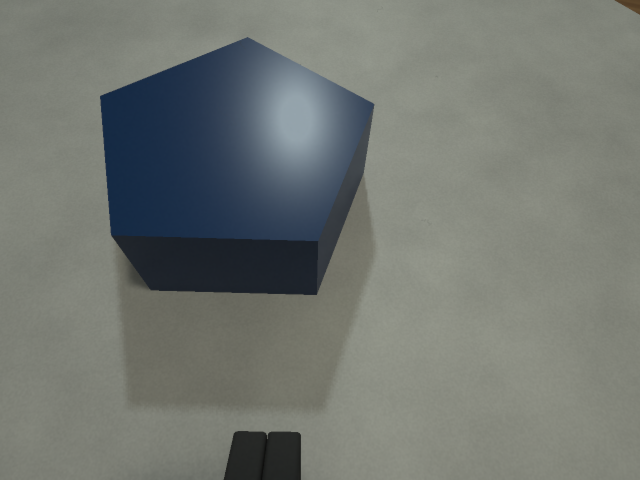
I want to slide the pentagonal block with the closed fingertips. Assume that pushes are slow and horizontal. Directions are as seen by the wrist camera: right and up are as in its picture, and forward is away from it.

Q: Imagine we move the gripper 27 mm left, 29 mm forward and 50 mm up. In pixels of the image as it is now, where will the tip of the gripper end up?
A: (186, 247)

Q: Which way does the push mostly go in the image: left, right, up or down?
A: up

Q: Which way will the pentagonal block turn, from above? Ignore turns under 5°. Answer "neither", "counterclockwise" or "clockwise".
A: clockwise
